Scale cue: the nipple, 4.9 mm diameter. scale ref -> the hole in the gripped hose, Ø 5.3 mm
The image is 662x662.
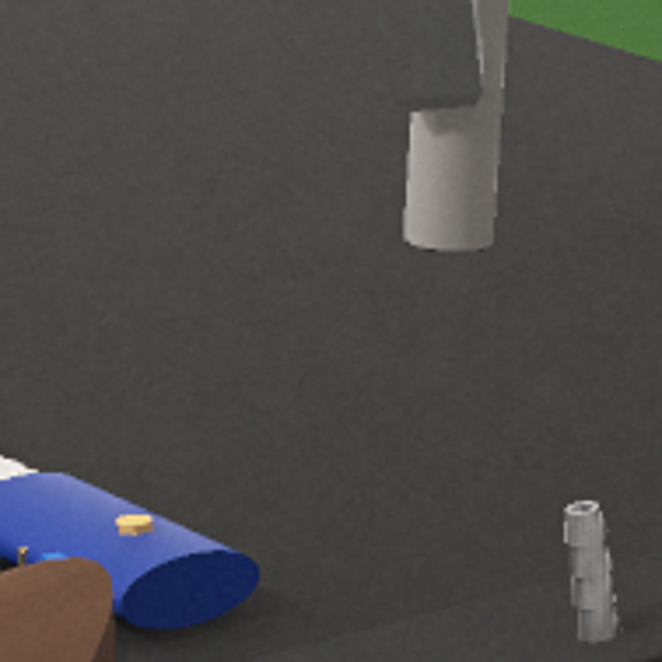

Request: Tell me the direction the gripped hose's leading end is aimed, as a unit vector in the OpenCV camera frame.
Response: [-0.08, 0.96, 0.28]
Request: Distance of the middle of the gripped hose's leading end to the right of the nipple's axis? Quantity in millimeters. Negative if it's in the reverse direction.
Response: -10.4
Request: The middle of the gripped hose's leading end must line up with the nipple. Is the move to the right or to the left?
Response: Right
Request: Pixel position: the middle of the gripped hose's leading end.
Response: (448,241)
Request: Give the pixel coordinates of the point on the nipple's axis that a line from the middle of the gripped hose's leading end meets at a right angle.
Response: (546,240)
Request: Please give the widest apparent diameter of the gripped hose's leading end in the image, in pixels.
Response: 89 px
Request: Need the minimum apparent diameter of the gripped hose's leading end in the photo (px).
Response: 24 px
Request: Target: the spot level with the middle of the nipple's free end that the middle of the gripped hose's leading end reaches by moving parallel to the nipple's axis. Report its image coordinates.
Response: (485,506)
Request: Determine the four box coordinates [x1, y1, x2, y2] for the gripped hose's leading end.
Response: [403, 228, 492, 253]
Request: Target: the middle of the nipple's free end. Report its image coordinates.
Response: (582,507)
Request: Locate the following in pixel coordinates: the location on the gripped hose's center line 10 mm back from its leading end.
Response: (454,151)
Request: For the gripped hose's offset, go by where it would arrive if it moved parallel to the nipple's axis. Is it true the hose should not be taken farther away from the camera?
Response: Yes
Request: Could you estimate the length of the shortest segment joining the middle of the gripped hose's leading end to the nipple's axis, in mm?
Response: 11.5 mm
